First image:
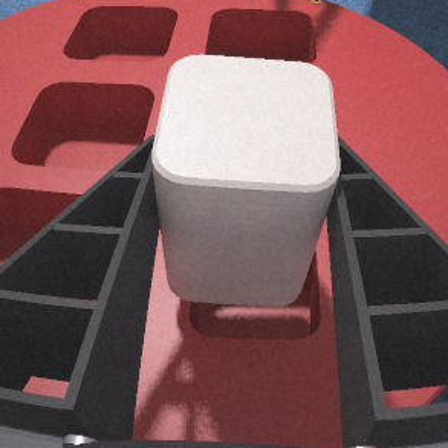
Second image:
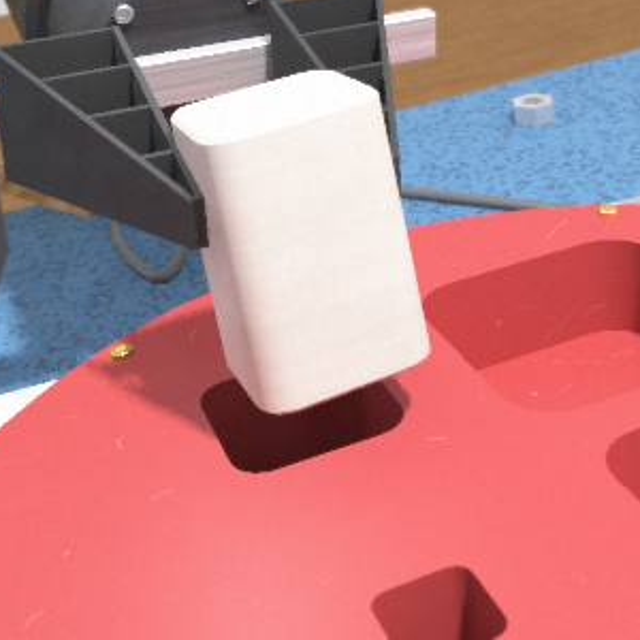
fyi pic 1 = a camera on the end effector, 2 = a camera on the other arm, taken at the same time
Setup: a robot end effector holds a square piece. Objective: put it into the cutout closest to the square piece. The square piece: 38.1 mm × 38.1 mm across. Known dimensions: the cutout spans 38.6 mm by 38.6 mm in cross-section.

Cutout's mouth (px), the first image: [255, 283]
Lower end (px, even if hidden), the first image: [236, 247]
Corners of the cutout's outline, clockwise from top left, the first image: [198, 232], [315, 235], [322, 339], [186, 335]
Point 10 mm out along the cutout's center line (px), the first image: [256, 265]
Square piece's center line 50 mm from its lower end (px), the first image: [246, 138]
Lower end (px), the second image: [326, 359]
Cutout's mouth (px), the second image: [299, 406]
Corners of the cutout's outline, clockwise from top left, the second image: [192, 390], [349, 342], [415, 423], [240, 482]
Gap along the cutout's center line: 12.2 mm
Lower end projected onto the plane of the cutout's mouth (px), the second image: [333, 408]
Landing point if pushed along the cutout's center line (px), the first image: [236, 270]
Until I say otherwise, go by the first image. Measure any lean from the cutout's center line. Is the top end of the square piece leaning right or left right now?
Right
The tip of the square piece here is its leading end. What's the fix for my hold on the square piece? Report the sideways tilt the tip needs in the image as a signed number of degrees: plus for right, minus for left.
3°
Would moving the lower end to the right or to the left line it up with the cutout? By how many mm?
Right, 5.9 mm
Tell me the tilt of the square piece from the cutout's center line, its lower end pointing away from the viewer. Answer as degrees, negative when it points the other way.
7
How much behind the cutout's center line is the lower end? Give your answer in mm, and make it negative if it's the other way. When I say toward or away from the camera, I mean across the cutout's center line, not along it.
5.0
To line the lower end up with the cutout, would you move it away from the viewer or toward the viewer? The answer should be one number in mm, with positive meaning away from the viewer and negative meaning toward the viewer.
-5.0
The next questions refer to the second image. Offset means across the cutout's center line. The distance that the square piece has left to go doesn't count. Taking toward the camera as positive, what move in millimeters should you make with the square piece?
-3.1 mm
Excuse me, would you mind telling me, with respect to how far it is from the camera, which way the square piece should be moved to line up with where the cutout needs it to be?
Farther from the camera
